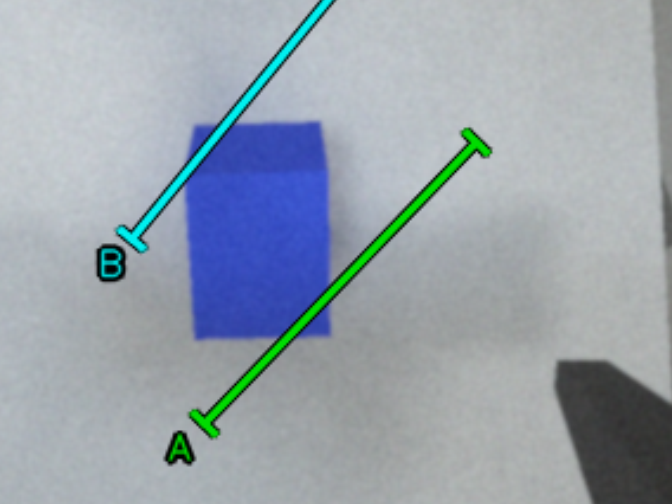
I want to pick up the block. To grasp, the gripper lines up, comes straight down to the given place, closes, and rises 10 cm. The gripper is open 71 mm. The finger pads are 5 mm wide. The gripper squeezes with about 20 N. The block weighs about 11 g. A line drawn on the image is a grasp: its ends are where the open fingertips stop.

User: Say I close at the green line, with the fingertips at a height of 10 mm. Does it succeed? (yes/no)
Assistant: no
